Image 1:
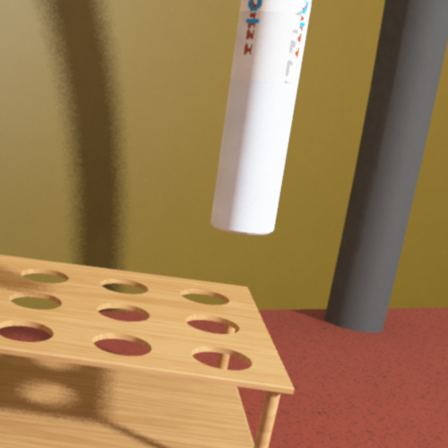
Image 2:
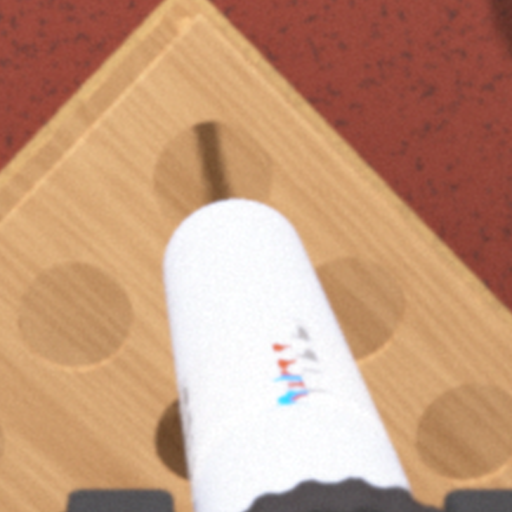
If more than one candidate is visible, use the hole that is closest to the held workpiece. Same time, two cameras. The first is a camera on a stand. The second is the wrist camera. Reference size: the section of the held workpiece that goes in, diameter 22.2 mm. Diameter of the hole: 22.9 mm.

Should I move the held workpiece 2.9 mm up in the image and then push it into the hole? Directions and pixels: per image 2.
Not yet. Swing the held workpiece's rear end 2.8° up in the image, pivoting on its tip. Then make that move, and slide it straight in.
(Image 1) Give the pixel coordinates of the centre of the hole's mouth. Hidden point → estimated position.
(221,357)
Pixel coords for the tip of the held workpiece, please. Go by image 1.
(241,228)
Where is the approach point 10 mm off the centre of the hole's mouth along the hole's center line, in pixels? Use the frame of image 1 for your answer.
(226,333)
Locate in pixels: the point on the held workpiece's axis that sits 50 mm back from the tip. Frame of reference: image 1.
(263,84)
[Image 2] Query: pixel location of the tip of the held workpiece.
(233,267)
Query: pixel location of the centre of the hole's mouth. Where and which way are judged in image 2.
(213,181)
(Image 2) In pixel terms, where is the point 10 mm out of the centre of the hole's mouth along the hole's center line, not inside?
(217,193)
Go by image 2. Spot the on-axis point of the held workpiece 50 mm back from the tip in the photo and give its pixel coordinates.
(269,397)
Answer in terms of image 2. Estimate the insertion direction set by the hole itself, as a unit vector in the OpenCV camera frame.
[0.00, -0.39, 0.92]
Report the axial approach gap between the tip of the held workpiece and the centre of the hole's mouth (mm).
49.8 mm
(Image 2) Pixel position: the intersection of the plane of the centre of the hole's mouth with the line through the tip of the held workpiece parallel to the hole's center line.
(210,196)
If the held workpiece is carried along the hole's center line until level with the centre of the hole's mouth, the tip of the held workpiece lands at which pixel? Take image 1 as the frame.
(216,355)
